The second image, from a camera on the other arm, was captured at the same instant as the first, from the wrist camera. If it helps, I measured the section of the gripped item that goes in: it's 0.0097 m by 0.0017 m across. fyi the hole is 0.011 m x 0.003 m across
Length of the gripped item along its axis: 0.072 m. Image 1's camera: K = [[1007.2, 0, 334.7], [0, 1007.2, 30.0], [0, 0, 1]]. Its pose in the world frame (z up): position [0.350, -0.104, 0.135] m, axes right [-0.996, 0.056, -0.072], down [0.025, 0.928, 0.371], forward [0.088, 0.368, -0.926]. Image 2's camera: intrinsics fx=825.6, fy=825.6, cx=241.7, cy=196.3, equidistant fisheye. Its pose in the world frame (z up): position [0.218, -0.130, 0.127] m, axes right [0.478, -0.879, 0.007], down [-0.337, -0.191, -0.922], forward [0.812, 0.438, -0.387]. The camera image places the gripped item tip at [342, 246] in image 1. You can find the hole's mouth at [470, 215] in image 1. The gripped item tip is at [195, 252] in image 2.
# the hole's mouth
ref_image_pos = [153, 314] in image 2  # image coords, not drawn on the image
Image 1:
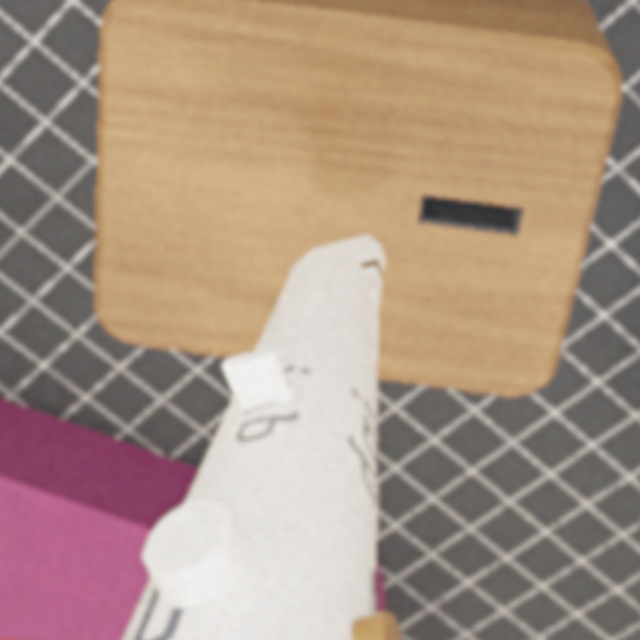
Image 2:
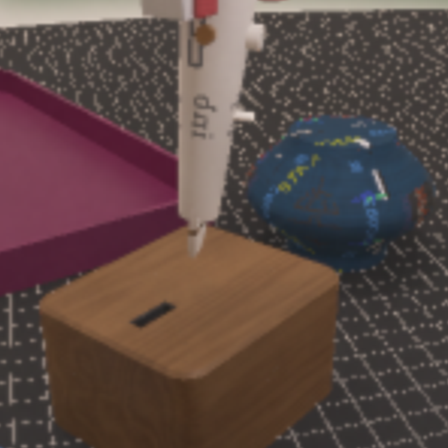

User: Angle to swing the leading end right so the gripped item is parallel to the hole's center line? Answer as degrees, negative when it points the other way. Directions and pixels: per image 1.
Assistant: -3
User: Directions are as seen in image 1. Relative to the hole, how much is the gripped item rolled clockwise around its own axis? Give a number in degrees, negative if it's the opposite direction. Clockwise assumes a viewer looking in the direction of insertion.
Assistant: -26
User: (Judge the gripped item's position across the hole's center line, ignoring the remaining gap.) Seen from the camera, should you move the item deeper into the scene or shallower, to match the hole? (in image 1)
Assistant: Deeper
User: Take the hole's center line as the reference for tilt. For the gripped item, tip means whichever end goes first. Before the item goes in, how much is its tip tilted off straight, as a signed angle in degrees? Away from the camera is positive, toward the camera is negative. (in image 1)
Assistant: +5°
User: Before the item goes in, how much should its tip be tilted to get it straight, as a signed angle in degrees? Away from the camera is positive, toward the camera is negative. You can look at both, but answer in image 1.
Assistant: -5°
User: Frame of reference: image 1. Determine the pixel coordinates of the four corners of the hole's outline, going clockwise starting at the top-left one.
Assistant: [425, 197], [519, 210], [515, 232], [421, 220]
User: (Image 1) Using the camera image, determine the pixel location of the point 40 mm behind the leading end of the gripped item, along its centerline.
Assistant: [278, 531]
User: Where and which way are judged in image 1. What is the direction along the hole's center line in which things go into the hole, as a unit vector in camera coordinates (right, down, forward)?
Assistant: [0.07, -0.37, 0.93]
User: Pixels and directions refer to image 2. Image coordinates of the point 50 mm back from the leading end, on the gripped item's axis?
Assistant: [214, 33]
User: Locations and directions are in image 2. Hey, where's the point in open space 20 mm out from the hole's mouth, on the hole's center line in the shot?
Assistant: [149, 231]
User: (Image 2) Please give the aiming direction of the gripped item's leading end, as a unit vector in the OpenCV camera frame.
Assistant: [-0.10, 0.92, 0.39]
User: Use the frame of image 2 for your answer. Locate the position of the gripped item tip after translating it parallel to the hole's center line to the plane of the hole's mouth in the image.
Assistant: [196, 289]
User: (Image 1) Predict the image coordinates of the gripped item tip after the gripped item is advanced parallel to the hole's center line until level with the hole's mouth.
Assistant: [347, 198]
